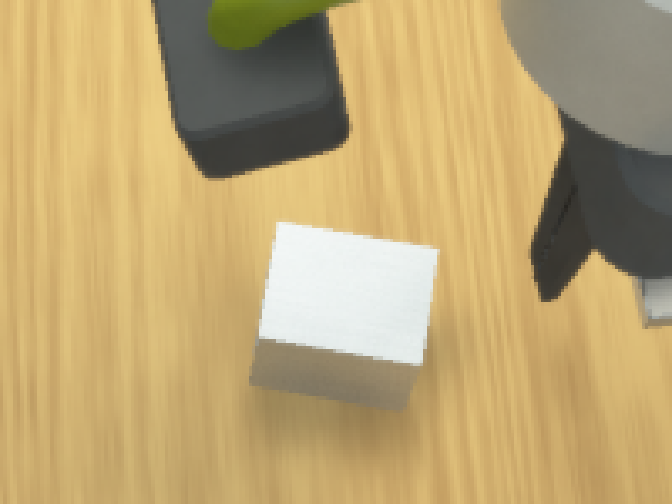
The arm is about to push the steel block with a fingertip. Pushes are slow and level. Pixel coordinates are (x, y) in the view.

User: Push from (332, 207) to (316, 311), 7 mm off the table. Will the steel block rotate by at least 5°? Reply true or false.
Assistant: true
